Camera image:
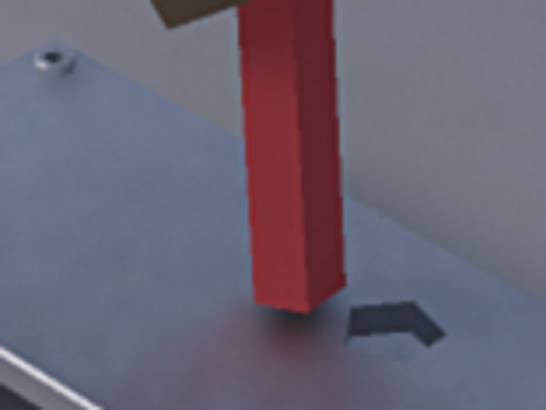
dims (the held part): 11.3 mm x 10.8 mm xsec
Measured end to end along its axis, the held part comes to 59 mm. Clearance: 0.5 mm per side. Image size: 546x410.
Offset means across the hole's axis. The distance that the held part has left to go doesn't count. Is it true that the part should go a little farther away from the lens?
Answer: No
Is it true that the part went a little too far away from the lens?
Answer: Yes
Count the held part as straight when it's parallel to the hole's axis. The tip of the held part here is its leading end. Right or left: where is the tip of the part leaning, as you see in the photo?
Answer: right
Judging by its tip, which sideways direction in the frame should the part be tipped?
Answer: Left
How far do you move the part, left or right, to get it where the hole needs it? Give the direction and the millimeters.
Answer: 11.6 mm right
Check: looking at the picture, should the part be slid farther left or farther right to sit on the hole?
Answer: Farther right
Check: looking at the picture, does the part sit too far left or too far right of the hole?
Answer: Too far left
